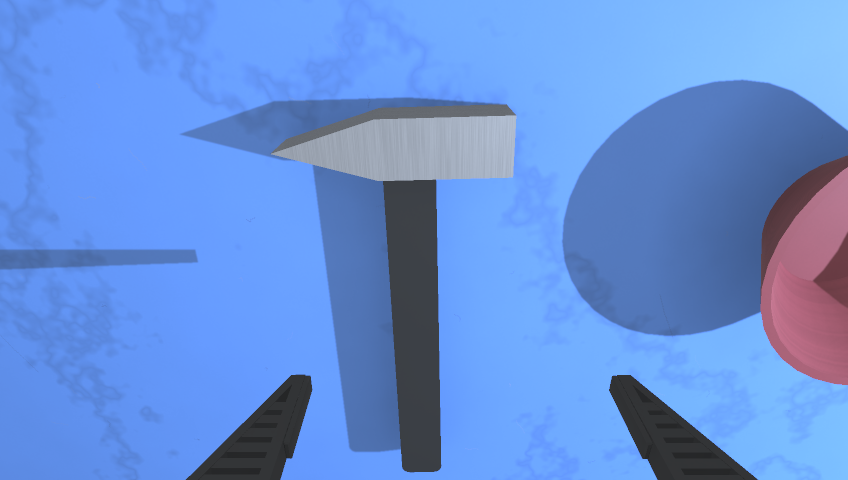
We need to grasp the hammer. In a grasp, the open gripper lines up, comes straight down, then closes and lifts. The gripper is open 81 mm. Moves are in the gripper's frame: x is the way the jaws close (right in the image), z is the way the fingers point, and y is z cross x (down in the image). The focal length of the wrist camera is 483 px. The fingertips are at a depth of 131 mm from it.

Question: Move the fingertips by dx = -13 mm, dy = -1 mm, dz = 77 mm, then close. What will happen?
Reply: It's held firmly, and lifts cleanly.

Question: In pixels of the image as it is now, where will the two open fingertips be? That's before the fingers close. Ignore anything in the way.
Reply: (319, 250) and (514, 250)

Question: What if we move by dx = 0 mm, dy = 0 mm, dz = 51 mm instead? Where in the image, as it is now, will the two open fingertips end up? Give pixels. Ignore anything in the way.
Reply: (341, 285) and (561, 285)

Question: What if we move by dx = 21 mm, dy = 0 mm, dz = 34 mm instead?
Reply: (395, 312) and (636, 312)

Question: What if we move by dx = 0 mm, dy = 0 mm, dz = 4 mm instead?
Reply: (314, 371) and (604, 372)

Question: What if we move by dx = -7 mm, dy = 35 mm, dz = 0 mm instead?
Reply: (300, 471) and (567, 471)

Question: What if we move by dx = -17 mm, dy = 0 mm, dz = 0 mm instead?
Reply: (250, 382) and (548, 382)

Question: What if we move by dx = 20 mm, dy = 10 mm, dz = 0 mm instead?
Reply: (384, 408) and (674, 409)

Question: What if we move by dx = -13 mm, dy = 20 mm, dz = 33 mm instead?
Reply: (301, 360) and (531, 360)

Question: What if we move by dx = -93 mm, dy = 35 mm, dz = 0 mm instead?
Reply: (17, 472) and (284, 472)
